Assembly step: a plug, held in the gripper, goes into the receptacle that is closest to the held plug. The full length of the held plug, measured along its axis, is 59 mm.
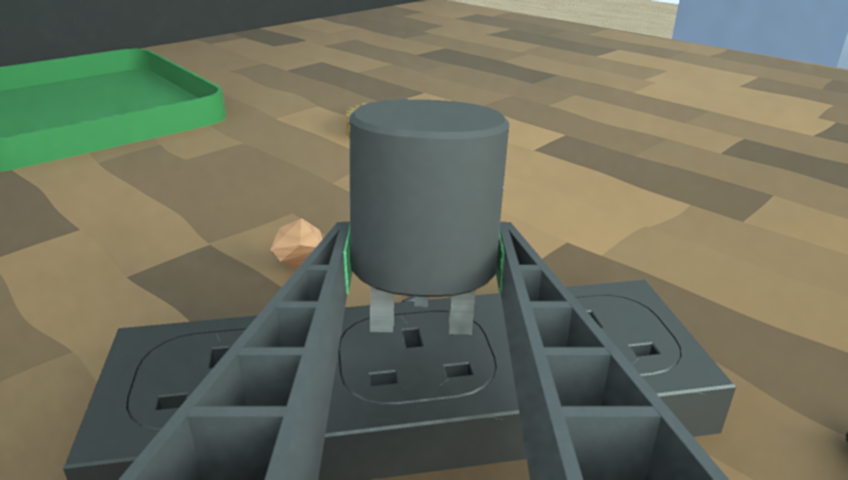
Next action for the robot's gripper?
Swing the plug's tail end 7° nearer to the camera, pivoting on its leading end. Roll it 10° anticlockwise, as seen from its tail end. Shift the plug 1.5 mm to the left and 1.5 mm nearer to the camera. Then push it straight in.
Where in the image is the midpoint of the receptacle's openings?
[415, 352]
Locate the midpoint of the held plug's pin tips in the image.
[420, 314]
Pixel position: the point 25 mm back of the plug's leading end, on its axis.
[424, 235]
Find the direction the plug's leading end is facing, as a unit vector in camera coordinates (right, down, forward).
[-0.04, 0.92, 0.39]
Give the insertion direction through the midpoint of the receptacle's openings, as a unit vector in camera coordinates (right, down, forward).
[-0.01, 0.87, 0.50]
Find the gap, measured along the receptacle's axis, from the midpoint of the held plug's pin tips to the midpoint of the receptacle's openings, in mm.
13.4
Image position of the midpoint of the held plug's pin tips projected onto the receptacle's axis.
[415, 316]
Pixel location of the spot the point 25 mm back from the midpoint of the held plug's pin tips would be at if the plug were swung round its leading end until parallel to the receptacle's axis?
[421, 240]
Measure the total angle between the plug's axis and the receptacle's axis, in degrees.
7
